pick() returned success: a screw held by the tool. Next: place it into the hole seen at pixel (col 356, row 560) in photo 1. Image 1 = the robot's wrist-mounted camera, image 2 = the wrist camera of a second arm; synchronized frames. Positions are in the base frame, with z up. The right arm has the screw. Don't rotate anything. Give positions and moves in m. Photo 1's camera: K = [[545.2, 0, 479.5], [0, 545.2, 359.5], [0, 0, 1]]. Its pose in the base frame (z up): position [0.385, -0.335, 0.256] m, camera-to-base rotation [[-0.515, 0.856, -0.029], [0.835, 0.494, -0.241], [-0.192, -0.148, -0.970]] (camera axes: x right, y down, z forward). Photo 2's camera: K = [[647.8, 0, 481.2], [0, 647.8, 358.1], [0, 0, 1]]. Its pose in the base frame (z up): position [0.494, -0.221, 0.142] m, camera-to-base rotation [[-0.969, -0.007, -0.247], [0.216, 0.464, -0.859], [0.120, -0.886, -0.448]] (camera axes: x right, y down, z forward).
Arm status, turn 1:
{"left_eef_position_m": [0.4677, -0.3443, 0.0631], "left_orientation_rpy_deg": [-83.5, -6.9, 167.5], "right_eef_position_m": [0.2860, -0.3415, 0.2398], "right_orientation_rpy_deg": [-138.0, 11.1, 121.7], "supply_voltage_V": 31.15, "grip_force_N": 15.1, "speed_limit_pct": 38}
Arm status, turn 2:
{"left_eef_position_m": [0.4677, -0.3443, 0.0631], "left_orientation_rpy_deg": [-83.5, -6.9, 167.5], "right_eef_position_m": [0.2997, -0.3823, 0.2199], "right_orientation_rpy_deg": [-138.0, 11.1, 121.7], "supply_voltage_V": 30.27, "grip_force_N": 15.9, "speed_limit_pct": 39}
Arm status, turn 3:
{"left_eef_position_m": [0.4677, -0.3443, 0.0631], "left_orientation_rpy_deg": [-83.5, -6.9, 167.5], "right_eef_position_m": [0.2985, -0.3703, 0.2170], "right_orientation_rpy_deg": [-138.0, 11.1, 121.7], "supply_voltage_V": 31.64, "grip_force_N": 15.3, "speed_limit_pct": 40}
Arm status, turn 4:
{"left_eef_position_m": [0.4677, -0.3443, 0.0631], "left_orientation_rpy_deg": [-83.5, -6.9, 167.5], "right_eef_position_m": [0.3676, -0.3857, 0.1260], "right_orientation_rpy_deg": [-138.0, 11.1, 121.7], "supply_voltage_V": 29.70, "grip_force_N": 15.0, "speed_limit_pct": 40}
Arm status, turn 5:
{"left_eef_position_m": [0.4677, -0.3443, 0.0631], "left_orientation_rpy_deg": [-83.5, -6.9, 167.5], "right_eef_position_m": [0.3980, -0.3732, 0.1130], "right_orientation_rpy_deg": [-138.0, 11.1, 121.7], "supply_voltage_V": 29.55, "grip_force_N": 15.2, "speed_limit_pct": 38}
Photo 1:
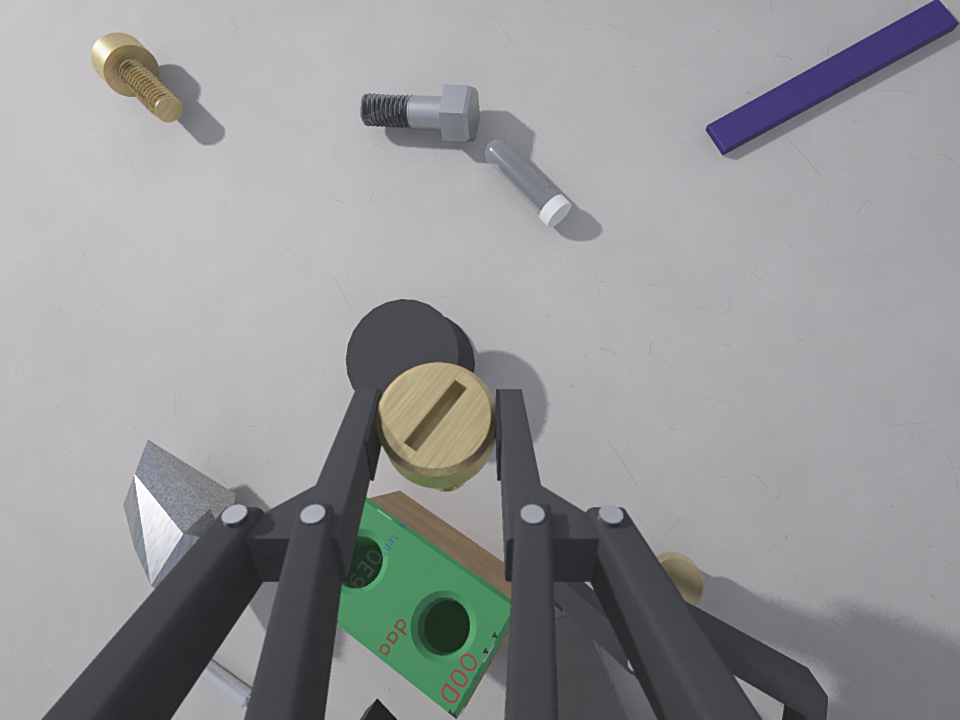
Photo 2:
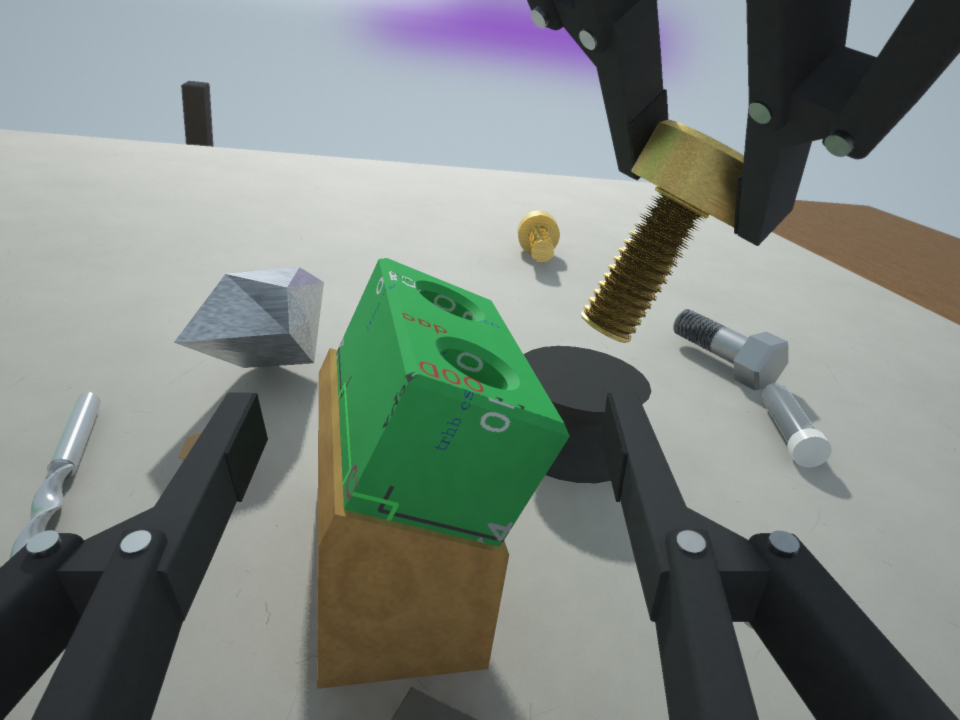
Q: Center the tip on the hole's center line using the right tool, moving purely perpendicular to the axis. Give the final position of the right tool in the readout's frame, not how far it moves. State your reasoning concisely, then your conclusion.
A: Now at [0.3980, -0.3732, 0.1130]
Move by [0.0374, -0.0099, 0.0139]
x: 0.3980 + 0.0374 = 0.4354
y: -0.3732 - 0.0099 = -0.3831
z: 0.1130 + 0.0139 = 0.1269
=> [0.4354, -0.3831, 0.1269]

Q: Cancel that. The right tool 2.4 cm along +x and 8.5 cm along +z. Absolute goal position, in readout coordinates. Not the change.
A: [0.4220, -0.3732, 0.1980]
